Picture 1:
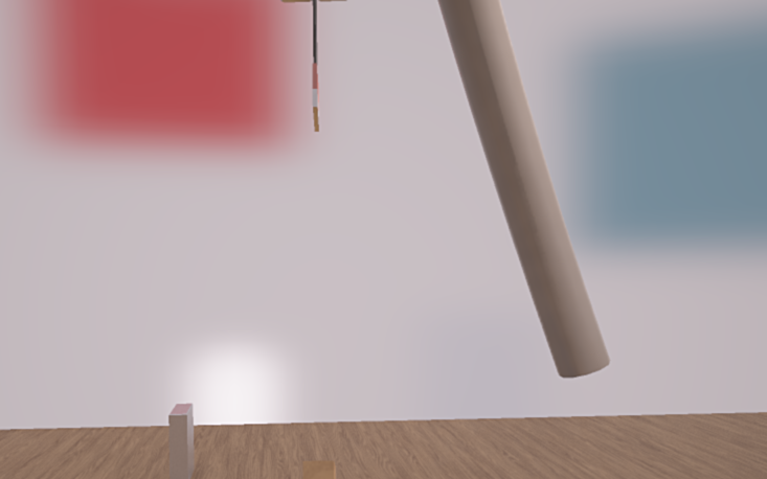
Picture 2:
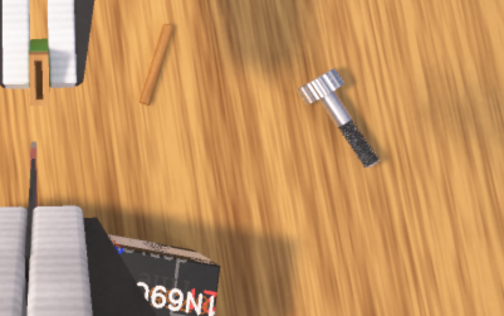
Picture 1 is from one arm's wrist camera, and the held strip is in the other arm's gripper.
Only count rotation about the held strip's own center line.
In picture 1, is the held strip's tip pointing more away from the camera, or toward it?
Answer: toward
